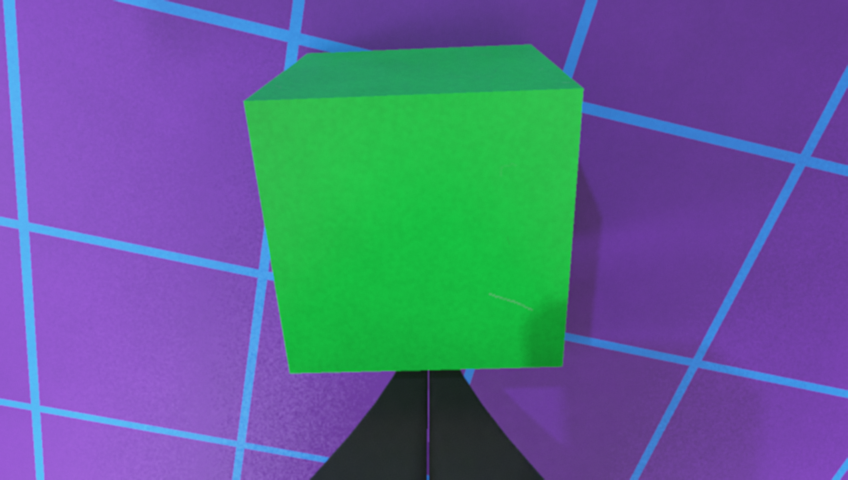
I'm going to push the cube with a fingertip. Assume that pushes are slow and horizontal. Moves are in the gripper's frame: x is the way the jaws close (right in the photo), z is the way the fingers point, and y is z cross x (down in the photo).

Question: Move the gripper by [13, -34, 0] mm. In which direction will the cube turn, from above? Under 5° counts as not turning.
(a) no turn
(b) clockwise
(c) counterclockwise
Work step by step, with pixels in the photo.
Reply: The push goes from [428, 359] to [503, 198].
In the photo, it goes mostly up.
The center of mass is at [421, 193]. Projected to the push's height, it's at [422, 174].
The push's line passes right of the center of mass.
Pushing up, right of the center of mass, turns it counterclockwise.
Answer: c

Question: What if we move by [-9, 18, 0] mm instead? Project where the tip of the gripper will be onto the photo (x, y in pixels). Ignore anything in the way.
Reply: [383, 428]

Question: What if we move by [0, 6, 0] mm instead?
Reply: [428, 383]
